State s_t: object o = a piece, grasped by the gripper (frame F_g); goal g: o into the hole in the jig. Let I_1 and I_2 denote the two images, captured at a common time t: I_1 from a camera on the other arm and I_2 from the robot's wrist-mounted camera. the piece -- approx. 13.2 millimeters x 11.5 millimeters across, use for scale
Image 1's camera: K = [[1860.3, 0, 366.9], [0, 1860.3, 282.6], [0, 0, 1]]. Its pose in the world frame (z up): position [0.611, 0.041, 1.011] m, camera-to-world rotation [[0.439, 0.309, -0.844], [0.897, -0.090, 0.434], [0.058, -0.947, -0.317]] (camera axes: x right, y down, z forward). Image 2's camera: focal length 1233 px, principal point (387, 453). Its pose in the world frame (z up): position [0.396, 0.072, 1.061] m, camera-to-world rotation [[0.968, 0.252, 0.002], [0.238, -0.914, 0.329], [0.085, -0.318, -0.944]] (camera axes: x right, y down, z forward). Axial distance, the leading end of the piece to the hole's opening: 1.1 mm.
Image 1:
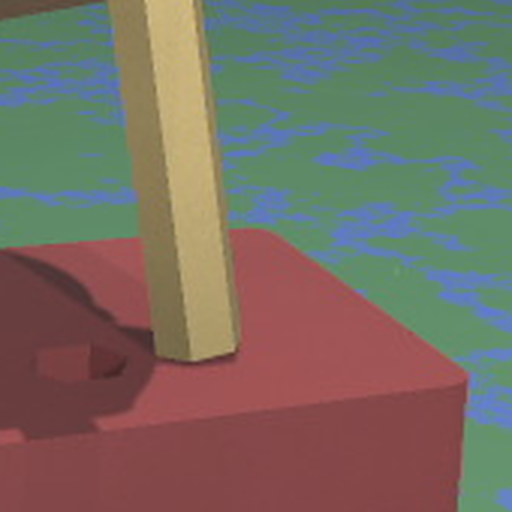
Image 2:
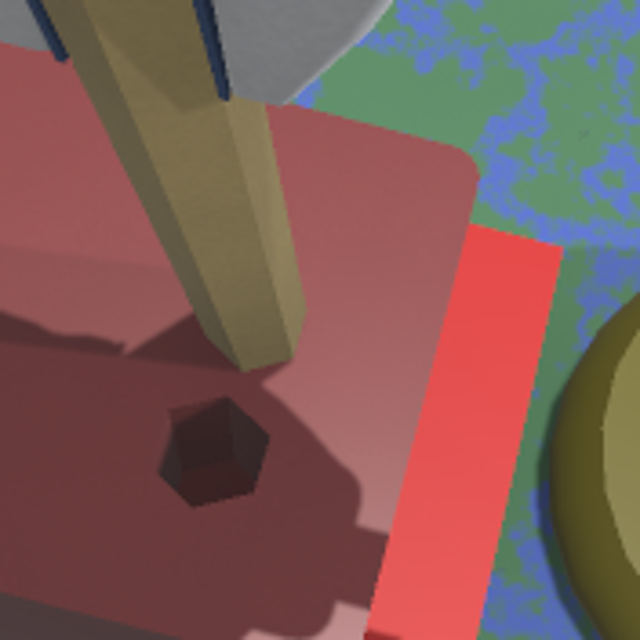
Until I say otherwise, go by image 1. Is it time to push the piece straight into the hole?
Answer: No. Swing the piece's tail end 8° right, pivoting on its bottom. Move the piece 17.1 mm left and 5.2 mm towards the camera. Then push it straight in.
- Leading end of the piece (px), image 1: (199, 344)
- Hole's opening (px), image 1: (78, 362)
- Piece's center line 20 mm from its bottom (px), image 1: (182, 213)
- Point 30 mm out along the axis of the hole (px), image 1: (80, 156)
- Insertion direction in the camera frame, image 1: [-0.06, 0.95, 0.32]
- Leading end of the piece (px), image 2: (256, 323)
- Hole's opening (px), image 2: (210, 450)
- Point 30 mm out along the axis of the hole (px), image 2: (195, 356)
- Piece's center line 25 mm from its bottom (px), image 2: (232, 253)
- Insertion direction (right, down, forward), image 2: [-0.09, 0.32, 0.94]
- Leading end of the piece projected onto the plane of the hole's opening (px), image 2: (257, 327)
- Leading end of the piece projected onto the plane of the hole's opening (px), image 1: (198, 351)

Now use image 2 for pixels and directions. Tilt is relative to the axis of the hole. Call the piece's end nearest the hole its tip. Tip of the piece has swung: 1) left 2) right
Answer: 2

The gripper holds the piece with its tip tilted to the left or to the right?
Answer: The tip is tilted to the right.

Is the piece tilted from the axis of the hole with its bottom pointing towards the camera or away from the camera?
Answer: Away
